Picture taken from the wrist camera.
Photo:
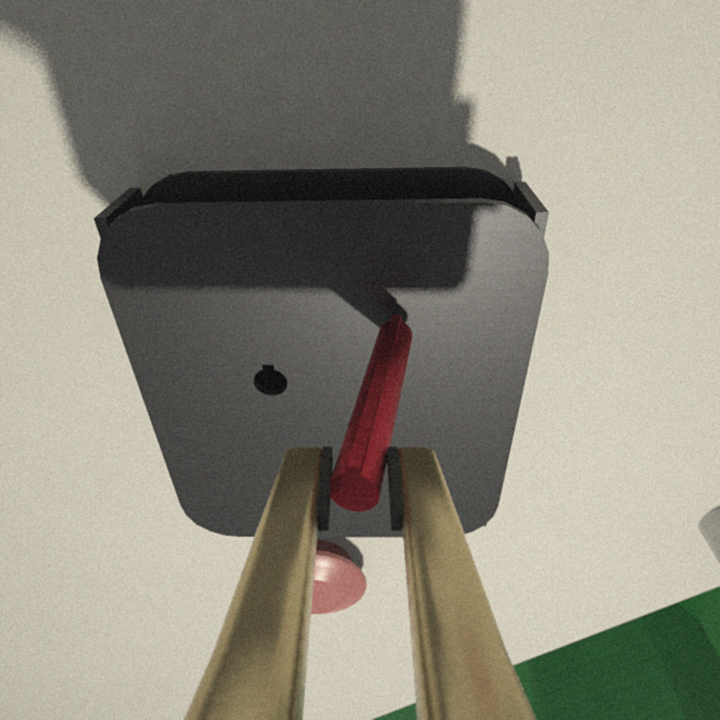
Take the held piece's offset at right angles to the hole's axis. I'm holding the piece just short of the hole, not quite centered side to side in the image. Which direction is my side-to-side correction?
Leftward.
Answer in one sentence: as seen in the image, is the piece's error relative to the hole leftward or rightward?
Its error is rightward.
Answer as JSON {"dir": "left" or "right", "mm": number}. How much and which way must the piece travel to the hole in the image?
{"dir": "left", "mm": 32.6}
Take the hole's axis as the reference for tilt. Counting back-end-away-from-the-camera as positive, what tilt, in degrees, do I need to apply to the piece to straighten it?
3 degrees
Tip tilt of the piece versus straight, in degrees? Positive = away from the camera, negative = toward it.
+3°
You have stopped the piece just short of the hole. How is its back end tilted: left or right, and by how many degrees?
Left, 10°
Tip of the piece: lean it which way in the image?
Left
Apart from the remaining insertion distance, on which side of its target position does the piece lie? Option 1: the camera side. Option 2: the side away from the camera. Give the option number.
1
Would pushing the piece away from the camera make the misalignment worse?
No
